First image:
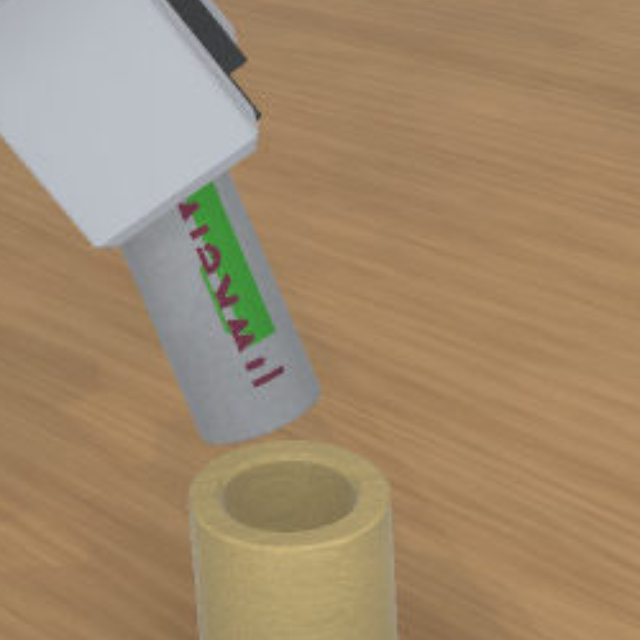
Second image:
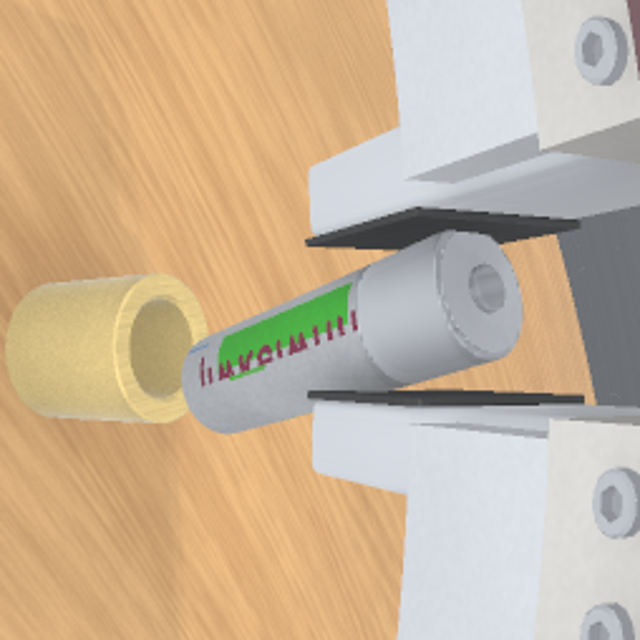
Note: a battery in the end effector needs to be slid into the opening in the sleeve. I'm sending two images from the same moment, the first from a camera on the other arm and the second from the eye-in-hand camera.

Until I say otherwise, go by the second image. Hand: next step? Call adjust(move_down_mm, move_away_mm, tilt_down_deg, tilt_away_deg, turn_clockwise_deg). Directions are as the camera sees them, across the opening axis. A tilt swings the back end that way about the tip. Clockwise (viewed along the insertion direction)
adjust(-5.4, 2.6, 12, 18, 0)
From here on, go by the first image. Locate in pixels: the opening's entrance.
[288, 491]
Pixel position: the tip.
[262, 415]
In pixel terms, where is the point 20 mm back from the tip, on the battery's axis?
[192, 250]
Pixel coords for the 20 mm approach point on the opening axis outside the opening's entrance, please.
[277, 334]
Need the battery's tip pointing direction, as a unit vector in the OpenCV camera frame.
[0.39, 0.92, 0.05]
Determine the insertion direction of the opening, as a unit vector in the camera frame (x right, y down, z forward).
[0.10, 0.95, 0.29]
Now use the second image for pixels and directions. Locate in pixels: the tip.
[222, 384]
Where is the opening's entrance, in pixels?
[165, 348]
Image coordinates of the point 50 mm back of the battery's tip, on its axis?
[482, 290]
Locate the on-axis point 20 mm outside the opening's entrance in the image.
[272, 346]
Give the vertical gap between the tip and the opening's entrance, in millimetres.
13.1 mm
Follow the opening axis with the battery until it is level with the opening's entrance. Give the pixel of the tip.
[154, 383]
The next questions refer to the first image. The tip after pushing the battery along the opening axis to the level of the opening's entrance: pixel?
[269, 518]
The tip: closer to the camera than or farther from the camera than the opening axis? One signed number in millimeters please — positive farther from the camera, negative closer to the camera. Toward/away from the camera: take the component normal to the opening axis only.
-5.5
